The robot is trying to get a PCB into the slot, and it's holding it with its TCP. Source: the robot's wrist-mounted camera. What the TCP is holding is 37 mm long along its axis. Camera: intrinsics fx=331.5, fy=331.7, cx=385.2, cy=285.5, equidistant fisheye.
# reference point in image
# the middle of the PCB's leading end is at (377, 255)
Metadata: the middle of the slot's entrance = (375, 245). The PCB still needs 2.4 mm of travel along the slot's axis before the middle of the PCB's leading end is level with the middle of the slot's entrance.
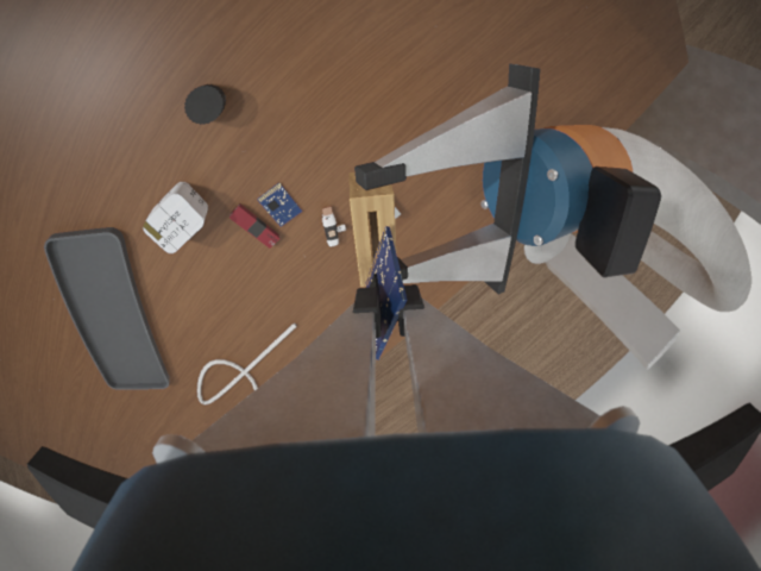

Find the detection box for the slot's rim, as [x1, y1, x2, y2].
[368, 211, 382, 274]
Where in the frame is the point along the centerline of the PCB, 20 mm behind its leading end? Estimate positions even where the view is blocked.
(382, 293)
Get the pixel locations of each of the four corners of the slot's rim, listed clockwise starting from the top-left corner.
(368, 212), (377, 211), (382, 273), (374, 274)
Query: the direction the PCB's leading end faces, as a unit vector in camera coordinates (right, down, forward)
[-0.11, -0.65, 0.75]
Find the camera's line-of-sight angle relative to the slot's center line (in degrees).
34
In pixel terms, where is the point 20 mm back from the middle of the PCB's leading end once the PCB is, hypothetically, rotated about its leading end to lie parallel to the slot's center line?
(382, 292)
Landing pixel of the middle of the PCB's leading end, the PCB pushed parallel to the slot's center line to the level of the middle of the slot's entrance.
(376, 251)
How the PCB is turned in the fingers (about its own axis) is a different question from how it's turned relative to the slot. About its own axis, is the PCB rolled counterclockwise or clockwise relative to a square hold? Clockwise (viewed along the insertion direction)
Clockwise
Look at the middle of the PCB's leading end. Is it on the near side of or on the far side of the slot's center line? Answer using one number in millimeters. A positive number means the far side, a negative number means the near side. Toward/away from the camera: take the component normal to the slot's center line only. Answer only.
3.0
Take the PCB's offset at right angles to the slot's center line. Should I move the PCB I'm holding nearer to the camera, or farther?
I should move it nearer.
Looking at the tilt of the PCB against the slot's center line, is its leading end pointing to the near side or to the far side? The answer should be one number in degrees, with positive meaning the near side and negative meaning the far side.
0
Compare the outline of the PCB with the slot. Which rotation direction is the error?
Clockwise
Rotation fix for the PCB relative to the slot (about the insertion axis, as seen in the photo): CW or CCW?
CCW
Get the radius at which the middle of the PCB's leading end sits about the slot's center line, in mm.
3.0
